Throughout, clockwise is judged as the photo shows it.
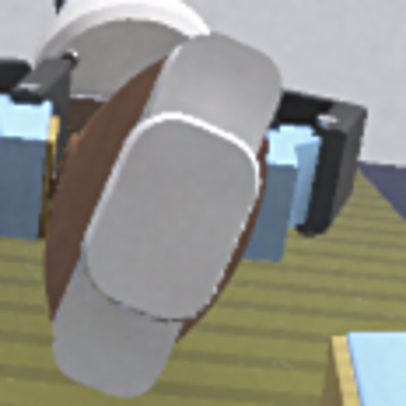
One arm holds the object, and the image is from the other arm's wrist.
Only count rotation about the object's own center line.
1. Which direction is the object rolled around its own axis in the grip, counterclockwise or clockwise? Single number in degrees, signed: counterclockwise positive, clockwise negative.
-17.7
